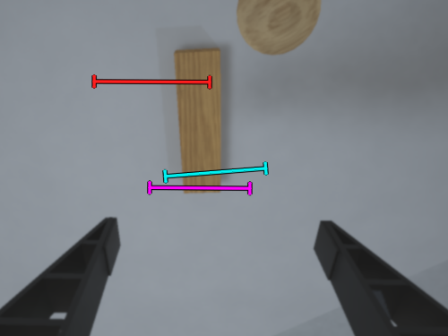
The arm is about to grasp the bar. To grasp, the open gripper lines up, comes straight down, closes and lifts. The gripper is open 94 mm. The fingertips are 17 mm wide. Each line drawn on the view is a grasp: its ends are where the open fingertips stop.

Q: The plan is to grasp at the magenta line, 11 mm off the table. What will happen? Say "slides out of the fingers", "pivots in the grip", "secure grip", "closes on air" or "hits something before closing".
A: secure grip
